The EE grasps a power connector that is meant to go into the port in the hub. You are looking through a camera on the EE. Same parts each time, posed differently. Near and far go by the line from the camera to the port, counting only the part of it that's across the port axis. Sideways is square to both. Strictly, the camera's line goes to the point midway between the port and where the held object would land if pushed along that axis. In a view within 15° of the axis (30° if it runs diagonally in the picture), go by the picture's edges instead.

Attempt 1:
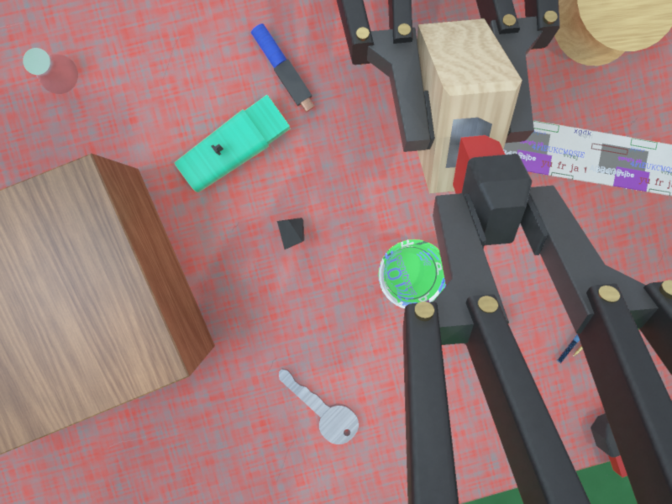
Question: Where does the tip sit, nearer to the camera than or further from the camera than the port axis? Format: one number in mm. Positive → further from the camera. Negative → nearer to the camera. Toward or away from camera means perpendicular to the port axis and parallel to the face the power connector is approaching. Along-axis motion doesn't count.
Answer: 0.0

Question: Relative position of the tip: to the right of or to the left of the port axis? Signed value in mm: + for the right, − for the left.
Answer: 0.0

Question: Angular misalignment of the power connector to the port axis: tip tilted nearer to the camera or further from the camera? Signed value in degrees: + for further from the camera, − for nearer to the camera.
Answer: 0

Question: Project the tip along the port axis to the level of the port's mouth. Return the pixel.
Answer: (468, 143)

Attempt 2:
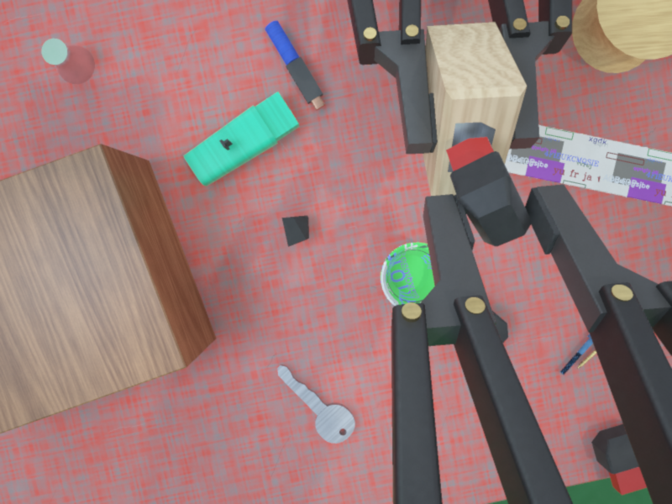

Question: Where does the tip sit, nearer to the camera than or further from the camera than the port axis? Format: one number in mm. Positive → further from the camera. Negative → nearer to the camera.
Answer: 0.2

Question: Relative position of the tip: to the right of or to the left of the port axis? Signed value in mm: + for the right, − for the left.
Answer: 0.0

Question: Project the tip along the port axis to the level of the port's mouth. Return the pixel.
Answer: (471, 148)

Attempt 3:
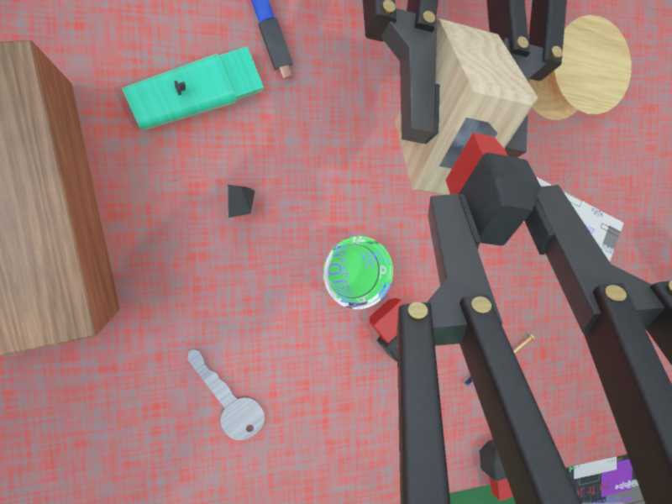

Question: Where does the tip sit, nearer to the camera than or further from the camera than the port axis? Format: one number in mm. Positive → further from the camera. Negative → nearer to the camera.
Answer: 0.3

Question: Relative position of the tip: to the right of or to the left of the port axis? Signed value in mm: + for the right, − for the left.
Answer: 0.1

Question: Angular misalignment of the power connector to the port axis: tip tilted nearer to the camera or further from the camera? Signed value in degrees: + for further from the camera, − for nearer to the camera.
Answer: 0

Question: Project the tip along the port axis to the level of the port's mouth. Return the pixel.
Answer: (470, 147)

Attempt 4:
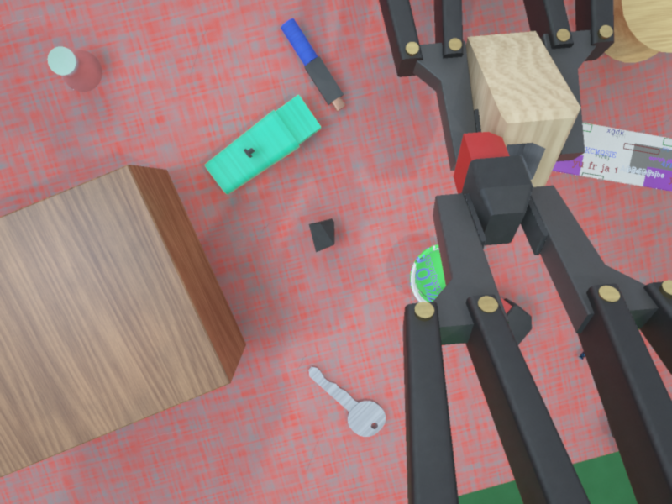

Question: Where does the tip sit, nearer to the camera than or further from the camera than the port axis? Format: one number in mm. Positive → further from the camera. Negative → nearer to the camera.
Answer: -14.2

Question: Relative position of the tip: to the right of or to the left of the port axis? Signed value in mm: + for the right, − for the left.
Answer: -10.9

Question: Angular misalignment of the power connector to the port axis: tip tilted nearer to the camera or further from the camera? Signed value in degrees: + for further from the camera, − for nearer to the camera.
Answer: -2

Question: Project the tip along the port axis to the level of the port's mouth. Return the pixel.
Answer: (477, 152)

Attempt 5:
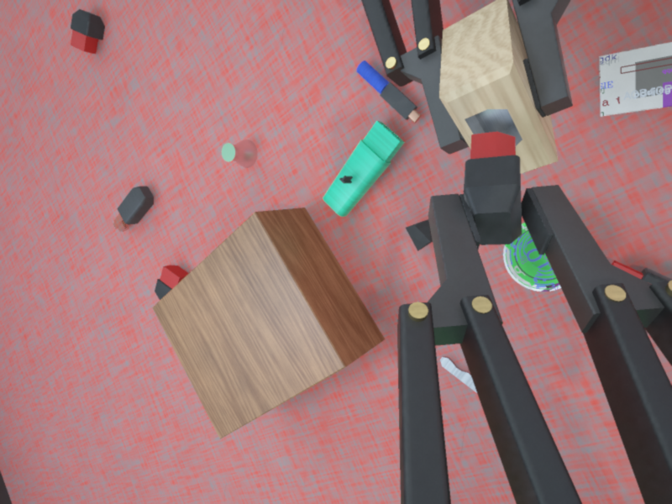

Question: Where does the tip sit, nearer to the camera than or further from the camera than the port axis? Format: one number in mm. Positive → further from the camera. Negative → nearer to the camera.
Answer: -1.9

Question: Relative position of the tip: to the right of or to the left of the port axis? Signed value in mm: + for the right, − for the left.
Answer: -0.6

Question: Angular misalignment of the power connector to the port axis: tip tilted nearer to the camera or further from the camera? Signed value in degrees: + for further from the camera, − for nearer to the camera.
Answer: -4

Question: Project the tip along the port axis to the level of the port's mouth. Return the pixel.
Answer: (493, 128)

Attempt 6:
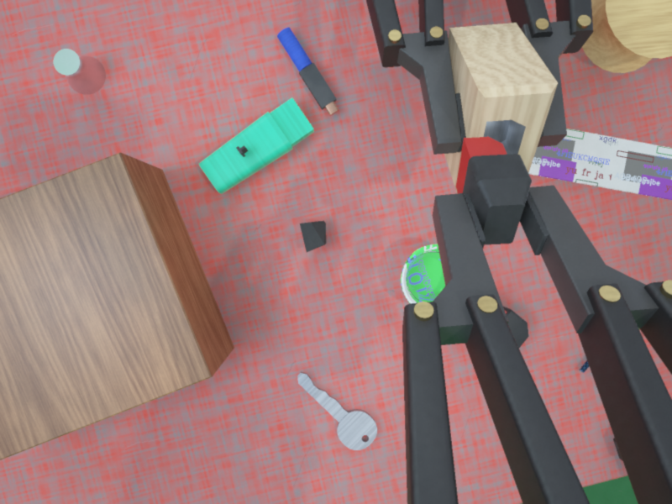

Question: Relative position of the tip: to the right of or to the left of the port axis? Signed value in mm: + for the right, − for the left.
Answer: -8.4

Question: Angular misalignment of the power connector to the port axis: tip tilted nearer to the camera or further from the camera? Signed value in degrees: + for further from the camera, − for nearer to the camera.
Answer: 2

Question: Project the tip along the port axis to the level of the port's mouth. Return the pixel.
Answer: (473, 149)

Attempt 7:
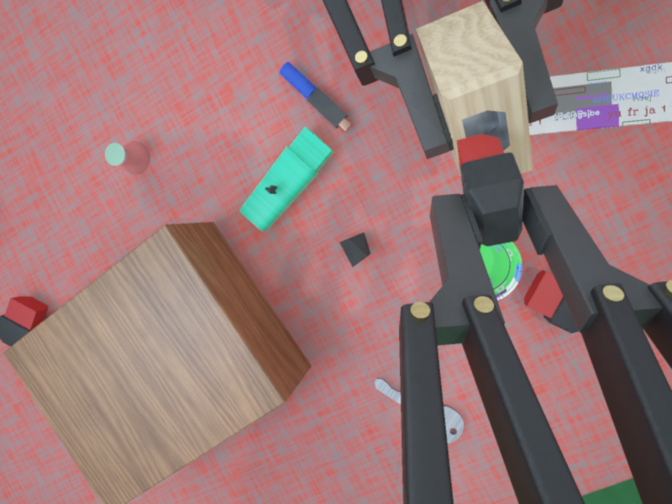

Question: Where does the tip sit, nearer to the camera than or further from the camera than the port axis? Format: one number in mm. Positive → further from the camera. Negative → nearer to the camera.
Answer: 1.4

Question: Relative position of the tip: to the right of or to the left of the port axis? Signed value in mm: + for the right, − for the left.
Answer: -5.1

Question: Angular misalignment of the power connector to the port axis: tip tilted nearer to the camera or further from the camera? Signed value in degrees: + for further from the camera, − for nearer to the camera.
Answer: -1

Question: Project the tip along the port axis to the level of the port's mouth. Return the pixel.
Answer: (473, 146)

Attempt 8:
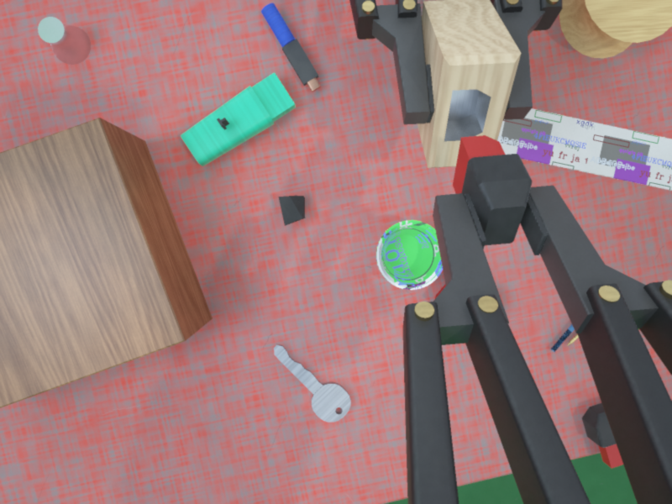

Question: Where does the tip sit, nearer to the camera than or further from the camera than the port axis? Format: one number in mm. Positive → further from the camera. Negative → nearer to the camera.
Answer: 3.8

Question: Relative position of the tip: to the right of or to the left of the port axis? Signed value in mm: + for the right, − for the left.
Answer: -2.3

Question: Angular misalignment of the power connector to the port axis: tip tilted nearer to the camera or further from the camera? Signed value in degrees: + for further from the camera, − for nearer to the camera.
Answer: -1

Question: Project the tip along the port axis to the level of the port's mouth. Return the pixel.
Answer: (463, 127)
